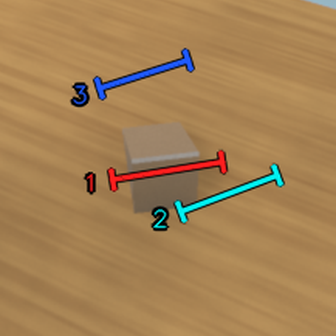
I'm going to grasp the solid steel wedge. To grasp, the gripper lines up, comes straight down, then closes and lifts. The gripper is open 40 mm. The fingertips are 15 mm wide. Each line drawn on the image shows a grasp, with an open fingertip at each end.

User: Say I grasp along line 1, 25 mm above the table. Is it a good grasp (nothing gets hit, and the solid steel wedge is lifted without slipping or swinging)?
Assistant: Yes.
